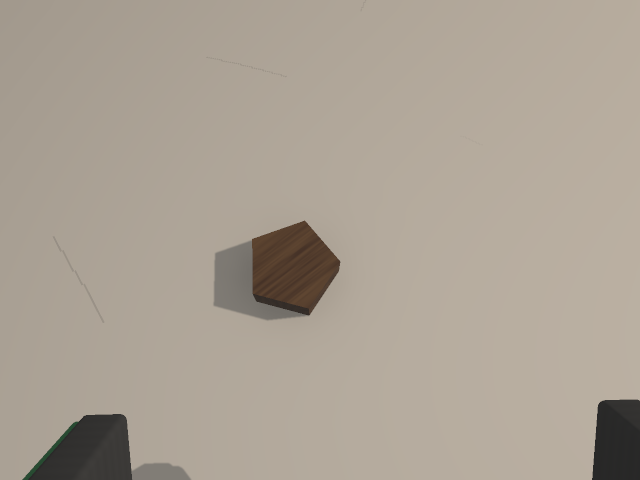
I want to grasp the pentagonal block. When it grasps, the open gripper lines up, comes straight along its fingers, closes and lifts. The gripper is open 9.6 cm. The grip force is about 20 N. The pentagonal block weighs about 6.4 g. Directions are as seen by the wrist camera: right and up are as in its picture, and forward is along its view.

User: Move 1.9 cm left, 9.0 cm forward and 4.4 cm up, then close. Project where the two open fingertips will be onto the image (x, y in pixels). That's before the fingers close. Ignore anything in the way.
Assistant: [172, 246] and [418, 240]

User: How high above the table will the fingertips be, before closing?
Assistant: 1.3 cm

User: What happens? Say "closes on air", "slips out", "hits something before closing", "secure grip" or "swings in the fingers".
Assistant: secure grip
